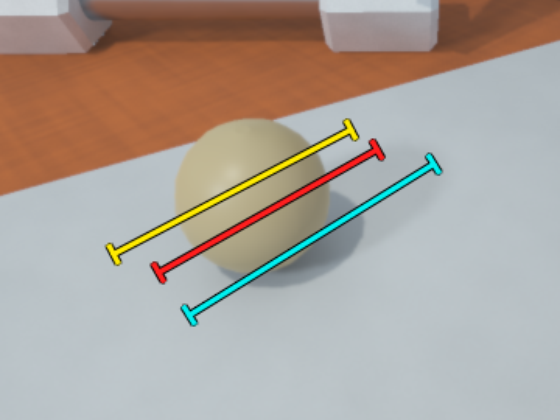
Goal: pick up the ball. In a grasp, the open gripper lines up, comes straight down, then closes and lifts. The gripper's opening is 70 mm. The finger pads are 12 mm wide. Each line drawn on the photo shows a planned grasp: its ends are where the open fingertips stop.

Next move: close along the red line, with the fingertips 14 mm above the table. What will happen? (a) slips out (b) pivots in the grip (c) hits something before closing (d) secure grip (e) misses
d
